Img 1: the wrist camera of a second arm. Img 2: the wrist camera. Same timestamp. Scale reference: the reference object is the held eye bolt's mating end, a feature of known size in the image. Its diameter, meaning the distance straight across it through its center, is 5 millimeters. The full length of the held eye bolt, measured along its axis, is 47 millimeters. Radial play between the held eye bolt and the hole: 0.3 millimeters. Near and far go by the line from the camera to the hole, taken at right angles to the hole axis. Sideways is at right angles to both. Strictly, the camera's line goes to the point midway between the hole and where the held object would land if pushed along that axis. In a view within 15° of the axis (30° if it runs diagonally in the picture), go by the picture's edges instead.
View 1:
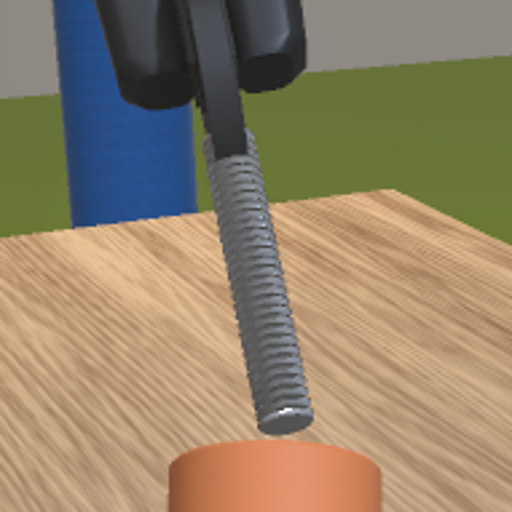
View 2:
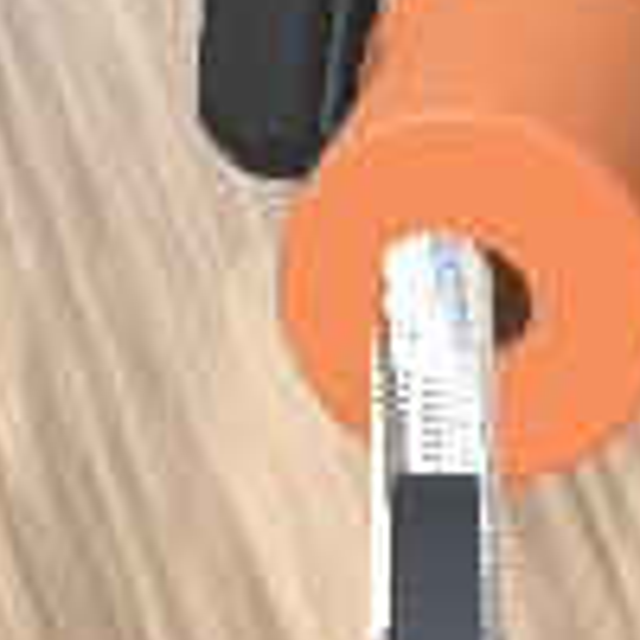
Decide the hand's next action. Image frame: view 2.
Tilt the held eye bolt's tail end 13° left, pivoting on its tip. Shift the held eye bolt 1.8 mm right and 1.8 mm away from the camera. Then push it straight in.
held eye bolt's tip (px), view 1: [286, 425]
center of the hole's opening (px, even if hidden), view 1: [275, 467]
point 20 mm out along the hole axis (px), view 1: [280, 251]
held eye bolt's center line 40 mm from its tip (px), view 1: [207, 43]
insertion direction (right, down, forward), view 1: [-0.02, 0.94, -0.34]
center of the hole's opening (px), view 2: [469, 302]
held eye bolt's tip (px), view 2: [434, 278]
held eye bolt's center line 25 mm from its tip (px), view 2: [436, 610]
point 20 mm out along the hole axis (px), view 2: [367, 510]
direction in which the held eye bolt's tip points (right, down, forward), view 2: [0.01, -0.38, 0.92]
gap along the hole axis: 3.1 mm
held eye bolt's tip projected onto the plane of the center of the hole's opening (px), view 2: [449, 250]
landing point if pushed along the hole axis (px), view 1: [285, 460]
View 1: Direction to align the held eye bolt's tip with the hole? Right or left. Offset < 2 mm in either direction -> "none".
none
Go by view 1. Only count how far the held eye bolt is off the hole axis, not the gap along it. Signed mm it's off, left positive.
-0.9 mm
